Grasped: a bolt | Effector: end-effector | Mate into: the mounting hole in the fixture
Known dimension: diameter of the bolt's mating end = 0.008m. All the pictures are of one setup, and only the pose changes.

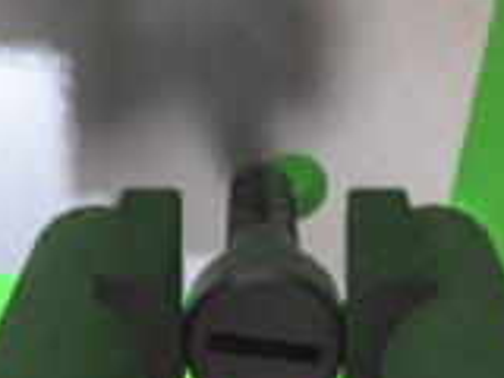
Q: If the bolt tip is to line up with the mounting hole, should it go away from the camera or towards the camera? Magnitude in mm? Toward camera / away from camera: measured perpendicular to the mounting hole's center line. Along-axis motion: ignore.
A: 1.0 mm away
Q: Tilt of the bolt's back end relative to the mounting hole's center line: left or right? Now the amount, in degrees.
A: 5° left
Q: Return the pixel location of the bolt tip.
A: (261, 191)
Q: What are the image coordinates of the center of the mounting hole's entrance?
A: (290, 187)

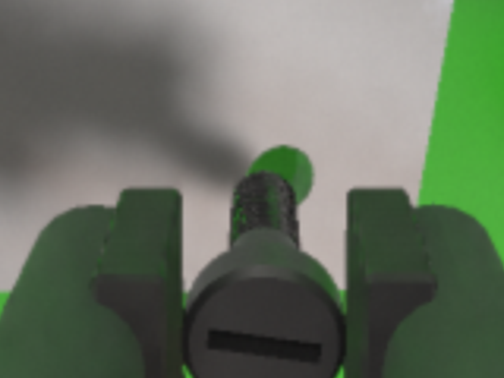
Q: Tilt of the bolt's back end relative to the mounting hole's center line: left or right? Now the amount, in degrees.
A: 20° left
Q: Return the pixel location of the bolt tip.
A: (264, 200)
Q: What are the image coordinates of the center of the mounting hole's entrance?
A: (280, 180)
